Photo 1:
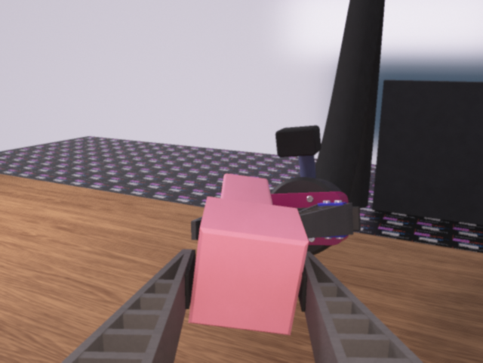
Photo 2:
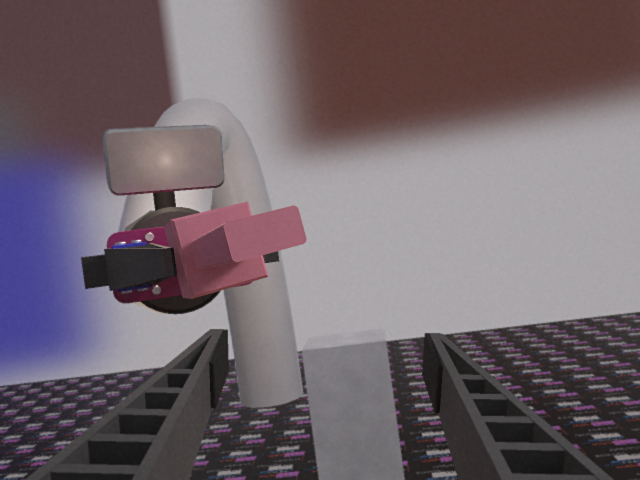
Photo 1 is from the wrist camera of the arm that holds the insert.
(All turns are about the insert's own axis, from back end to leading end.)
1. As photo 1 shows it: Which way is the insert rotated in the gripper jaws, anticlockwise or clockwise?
Clockwise
